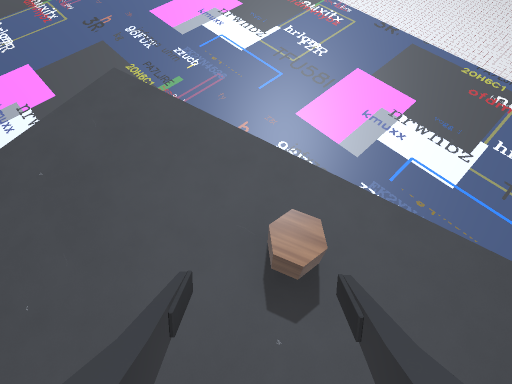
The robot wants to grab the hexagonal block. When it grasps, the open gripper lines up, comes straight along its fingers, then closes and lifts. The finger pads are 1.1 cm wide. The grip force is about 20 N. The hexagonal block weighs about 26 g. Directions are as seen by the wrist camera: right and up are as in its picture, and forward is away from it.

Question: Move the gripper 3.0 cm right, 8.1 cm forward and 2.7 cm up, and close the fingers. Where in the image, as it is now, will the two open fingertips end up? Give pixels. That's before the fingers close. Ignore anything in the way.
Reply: [257, 210] and [347, 212]

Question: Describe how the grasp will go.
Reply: The fingers miss it, and close on air.
